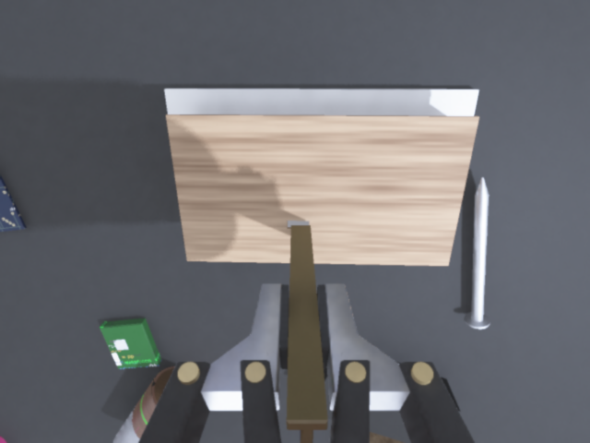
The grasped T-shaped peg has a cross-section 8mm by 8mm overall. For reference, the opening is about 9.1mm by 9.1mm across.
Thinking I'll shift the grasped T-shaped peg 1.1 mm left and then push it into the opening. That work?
No. Tilt the grasped T-shaped peg's back end 2° left, pivoting on its tip. Then make that move, and push it straight in.
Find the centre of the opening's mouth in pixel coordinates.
(298, 230)
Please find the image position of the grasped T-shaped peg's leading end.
(300, 233)
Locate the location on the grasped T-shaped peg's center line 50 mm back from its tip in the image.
(303, 315)
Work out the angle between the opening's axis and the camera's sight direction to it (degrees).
26°
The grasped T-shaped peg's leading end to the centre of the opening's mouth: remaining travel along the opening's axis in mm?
2.9 mm
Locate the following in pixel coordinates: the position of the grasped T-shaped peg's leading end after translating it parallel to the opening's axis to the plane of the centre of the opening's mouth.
(300, 230)
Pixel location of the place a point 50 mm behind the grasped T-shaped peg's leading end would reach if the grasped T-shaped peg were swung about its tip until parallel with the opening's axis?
(297, 312)
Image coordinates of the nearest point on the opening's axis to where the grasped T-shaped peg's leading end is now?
(298, 233)
